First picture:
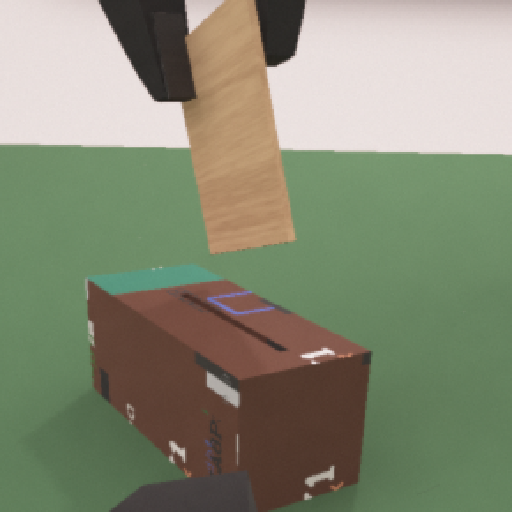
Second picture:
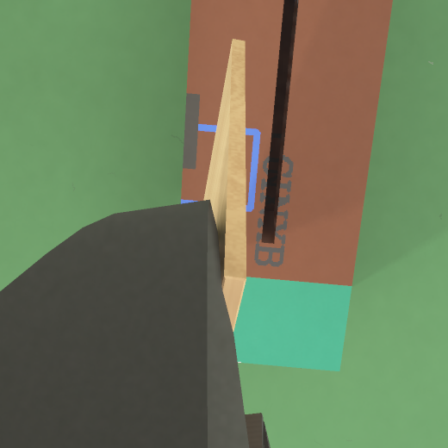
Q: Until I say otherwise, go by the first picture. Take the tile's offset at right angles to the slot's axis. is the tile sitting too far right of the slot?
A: yes
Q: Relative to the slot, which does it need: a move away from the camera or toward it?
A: toward
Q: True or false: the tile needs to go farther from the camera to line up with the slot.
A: False
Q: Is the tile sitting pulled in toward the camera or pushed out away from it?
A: Pushed out away from the camera, 17.4 mm.
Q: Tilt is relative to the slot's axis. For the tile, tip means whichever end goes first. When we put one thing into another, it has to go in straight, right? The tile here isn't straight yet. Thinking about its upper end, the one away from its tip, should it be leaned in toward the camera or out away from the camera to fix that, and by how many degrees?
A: In toward the camera, 13 degrees.
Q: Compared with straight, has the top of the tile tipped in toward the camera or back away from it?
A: It has tipped 13 degrees back away from the camera.
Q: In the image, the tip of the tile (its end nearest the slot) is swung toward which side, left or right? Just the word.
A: right
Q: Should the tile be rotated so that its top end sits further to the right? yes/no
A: yes
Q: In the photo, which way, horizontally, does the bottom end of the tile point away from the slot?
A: Right
